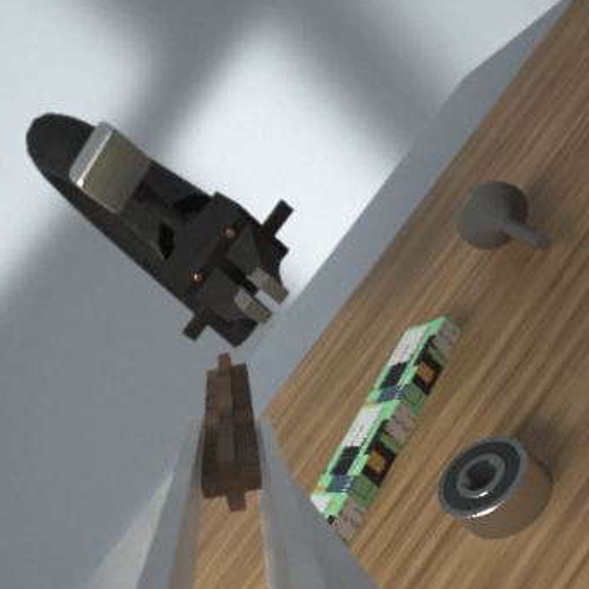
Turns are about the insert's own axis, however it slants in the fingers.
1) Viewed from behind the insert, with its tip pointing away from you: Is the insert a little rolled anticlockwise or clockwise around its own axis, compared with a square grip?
anticlockwise
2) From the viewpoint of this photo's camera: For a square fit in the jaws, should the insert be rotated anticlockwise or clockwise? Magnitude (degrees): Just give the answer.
12° clockwise
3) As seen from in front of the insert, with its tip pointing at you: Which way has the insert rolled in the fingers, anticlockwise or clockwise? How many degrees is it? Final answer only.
12° clockwise
